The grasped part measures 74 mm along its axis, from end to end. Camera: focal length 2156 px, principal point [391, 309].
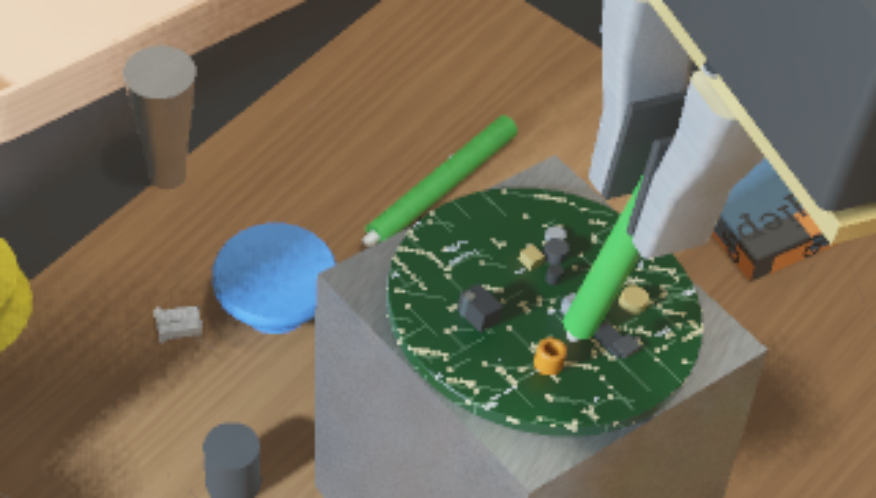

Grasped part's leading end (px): [572, 337]
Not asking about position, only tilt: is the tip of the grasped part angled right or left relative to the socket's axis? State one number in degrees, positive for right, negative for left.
-8
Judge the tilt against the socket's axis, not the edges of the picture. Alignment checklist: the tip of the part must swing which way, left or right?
right
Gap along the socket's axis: 4.9 mm
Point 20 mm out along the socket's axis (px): [567, 297]
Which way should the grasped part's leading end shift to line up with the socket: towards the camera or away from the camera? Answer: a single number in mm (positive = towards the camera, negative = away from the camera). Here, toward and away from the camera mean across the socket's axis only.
1.4
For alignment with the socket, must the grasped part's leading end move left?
Yes
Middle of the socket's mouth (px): [552, 348]
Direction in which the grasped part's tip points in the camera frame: [-0.26, 0.58, 0.77]
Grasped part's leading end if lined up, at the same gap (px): [556, 336]
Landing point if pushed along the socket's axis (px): [569, 349]
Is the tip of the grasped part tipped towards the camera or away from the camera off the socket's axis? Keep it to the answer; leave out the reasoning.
Away
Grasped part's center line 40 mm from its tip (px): [625, 244]
